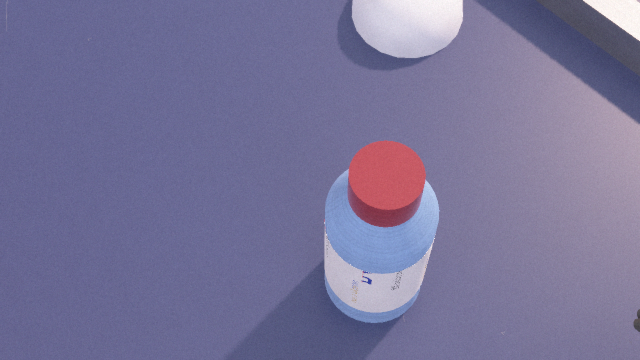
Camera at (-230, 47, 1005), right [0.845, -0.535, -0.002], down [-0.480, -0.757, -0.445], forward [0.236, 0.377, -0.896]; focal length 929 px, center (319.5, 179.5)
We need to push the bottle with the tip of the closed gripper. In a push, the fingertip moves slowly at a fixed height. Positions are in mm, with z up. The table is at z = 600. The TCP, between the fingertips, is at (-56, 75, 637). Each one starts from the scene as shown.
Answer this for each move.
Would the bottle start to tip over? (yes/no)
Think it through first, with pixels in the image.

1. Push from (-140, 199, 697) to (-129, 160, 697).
Center of mass: (378, 238)
Path: (309, 124) to (390, 187)
The push is 97 mm up, and the edge of the base is 22 mm past the center of mass.
Tipping takes table friction over about 0.2, and most tables have more.
Answer: yes

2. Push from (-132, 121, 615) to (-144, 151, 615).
Center of mass: (378, 238)
Path: (423, 343) to (362, 301)
The push is 15 mm up, and the edge of the base is 22 mm past the center of mass.
Tipping takes table friction over about 1.5, and most tables have less.
Answer: no
